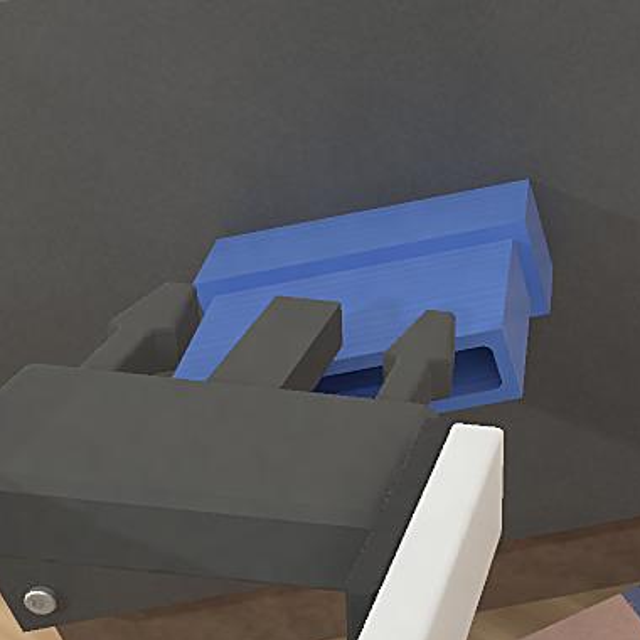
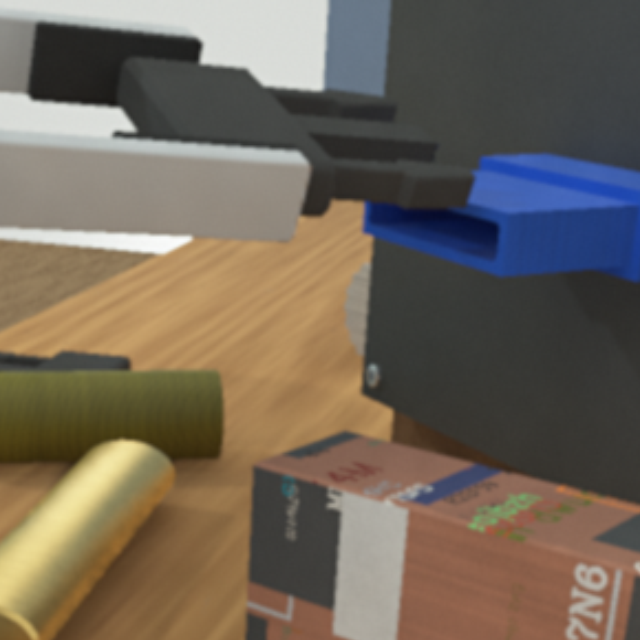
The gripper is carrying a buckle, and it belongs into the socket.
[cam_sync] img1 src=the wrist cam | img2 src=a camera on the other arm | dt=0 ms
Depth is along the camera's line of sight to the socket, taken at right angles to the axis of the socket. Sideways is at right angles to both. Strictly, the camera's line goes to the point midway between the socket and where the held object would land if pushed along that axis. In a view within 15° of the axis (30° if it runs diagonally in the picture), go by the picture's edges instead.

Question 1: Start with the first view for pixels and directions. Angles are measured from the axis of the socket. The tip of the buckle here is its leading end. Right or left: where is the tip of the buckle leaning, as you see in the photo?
right

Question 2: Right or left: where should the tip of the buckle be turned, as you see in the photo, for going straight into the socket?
left

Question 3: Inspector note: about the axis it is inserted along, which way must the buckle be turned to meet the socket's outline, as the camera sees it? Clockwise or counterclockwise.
counterclockwise

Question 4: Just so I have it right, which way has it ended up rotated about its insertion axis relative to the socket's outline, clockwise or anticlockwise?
Clockwise

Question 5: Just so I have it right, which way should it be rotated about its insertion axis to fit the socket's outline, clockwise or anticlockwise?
Anticlockwise

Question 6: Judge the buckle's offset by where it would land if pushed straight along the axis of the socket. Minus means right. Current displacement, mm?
5.8 mm

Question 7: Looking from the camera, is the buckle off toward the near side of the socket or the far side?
Near side

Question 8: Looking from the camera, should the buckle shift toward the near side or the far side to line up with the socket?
Far side
